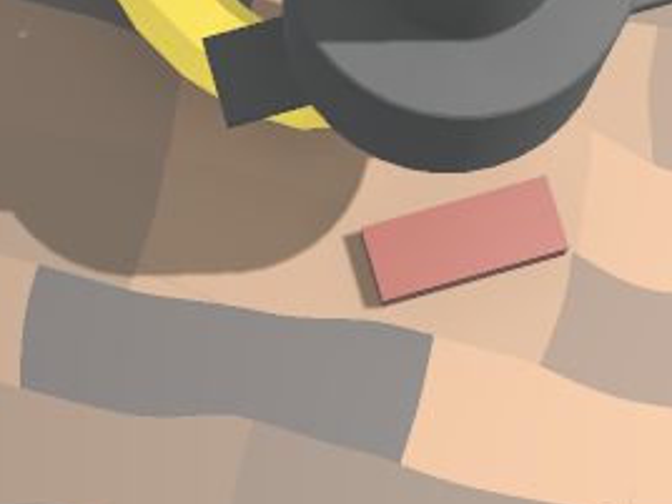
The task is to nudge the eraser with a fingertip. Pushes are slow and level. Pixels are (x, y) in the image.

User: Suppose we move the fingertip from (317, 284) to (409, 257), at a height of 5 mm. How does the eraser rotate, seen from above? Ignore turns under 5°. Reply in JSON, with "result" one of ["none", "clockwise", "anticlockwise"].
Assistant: {"result": "none"}
